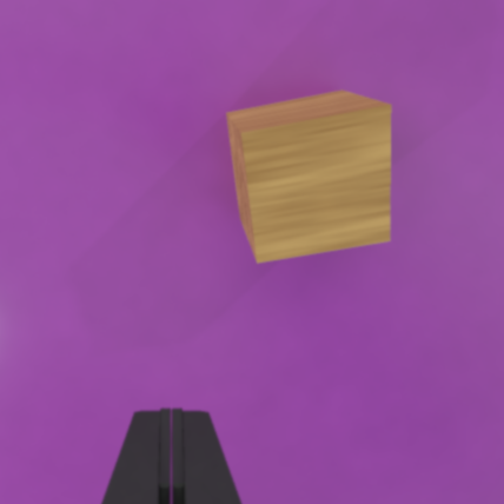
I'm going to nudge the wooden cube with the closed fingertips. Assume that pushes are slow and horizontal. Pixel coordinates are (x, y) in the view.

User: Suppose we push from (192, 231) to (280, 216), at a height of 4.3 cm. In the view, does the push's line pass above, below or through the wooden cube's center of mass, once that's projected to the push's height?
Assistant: Below it

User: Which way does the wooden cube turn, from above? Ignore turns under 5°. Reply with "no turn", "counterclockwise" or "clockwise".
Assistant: counterclockwise
